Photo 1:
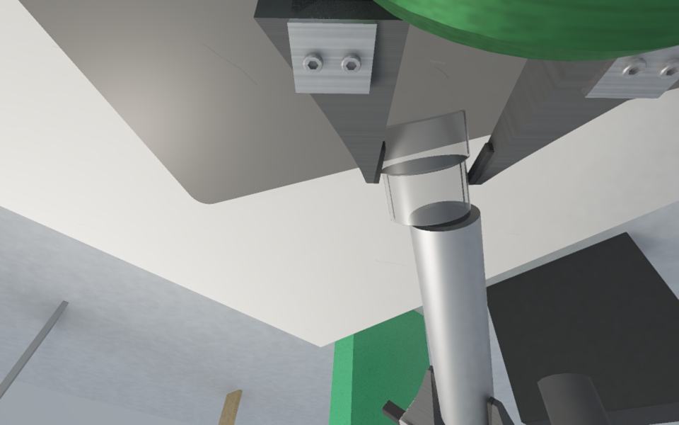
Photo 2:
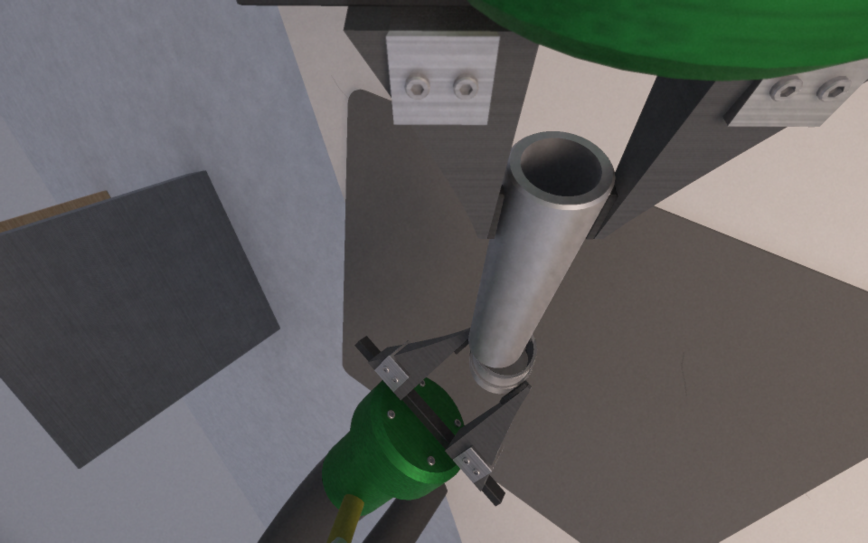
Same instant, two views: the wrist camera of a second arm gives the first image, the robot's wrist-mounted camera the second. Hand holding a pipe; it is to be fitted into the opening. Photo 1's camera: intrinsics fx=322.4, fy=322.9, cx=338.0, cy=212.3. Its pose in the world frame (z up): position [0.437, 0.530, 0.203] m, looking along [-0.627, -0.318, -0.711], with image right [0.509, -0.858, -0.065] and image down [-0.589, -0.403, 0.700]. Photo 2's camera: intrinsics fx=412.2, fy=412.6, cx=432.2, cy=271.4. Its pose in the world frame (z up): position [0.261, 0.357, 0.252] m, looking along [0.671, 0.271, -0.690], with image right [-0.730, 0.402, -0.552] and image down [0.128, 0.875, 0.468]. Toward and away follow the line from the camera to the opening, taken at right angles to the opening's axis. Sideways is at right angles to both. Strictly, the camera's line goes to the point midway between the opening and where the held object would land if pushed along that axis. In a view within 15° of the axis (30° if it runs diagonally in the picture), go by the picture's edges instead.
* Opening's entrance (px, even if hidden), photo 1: (428, 212)
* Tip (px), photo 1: (443, 215)
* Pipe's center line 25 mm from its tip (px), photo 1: (449, 268)
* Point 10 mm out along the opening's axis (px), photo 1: (431, 235)
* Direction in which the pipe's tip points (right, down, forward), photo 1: [-0.23, -0.90, -0.38]
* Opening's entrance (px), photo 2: (505, 347)
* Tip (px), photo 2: (495, 341)
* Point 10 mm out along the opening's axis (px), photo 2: (507, 341)
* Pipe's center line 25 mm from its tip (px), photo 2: (503, 320)
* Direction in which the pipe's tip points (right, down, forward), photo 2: [-0.01, 0.52, 0.86]
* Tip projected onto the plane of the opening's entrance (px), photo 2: (495, 342)
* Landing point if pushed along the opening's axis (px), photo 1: (442, 210)
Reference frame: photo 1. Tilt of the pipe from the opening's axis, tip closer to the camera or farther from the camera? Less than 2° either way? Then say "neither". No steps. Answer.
Closer
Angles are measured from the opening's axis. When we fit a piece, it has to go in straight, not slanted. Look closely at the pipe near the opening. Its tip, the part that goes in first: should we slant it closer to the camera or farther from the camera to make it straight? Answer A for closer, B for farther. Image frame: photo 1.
B
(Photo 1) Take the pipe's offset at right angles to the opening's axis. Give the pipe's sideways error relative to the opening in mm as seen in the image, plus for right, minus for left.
+5 mm
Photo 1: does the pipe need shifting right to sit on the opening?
no
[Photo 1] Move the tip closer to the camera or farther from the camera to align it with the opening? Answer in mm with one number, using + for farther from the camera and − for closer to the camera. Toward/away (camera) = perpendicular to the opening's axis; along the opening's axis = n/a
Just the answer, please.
0
